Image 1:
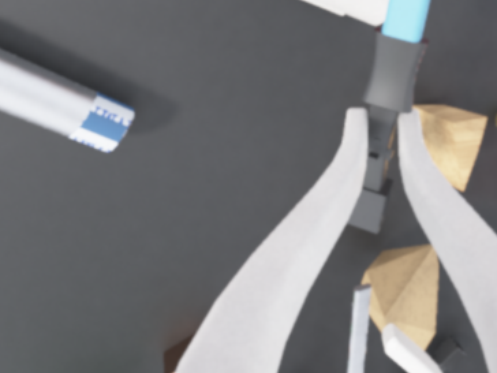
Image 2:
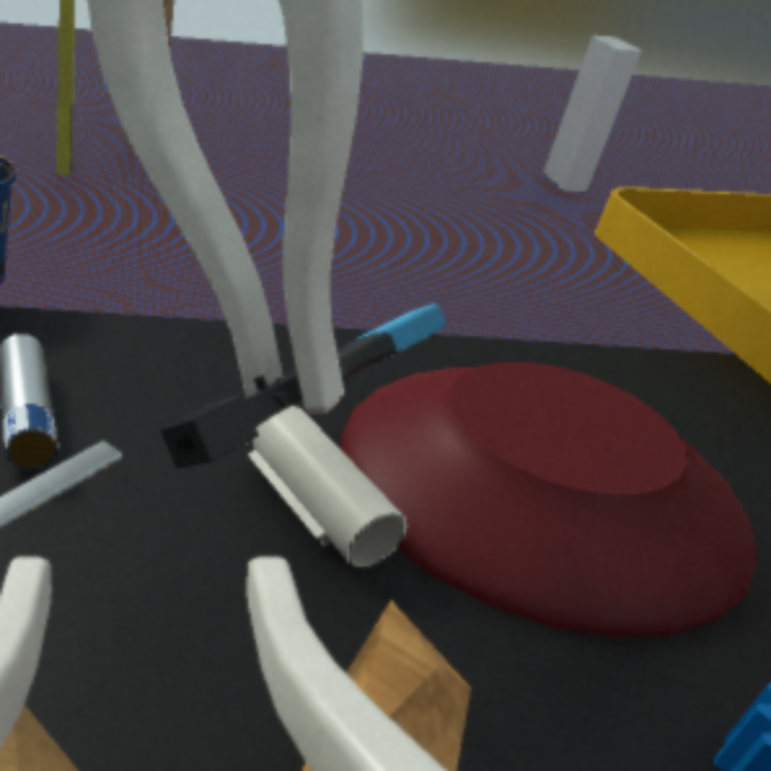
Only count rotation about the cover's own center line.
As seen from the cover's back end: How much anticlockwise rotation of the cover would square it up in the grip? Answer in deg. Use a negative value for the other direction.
15.5
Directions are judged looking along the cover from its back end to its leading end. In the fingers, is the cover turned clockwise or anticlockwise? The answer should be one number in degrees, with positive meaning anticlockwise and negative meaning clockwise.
-15.5
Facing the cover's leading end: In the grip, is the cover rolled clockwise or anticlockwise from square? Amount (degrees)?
anticlockwise, 15.5°
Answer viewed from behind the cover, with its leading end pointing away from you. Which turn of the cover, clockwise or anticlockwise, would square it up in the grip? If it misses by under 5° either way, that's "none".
anticlockwise
